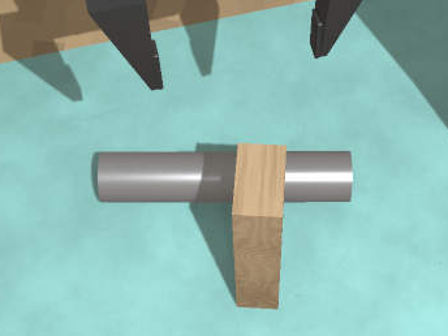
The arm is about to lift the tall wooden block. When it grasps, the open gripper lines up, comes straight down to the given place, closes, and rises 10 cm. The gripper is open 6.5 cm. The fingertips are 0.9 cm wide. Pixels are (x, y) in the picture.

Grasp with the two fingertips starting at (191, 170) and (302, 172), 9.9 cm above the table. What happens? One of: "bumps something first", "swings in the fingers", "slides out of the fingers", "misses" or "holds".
holds
